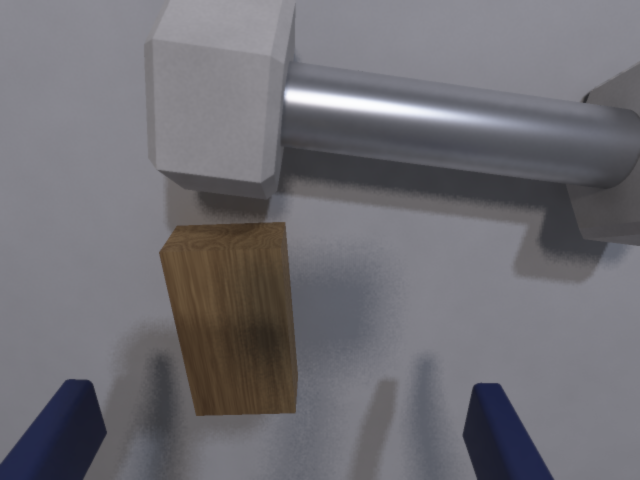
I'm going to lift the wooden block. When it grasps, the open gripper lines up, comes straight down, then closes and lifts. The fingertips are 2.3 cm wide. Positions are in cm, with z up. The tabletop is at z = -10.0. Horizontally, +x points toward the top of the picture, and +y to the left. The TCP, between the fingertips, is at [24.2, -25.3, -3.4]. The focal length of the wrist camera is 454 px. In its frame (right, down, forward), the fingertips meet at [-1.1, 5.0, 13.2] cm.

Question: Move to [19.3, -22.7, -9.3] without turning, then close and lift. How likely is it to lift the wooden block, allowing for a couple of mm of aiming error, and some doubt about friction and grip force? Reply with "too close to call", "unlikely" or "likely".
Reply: likely

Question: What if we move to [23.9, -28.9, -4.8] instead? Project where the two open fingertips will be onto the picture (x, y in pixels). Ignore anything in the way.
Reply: [234, 380] and [566, 383]

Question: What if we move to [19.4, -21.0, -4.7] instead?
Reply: [28, 473] and [321, 476]
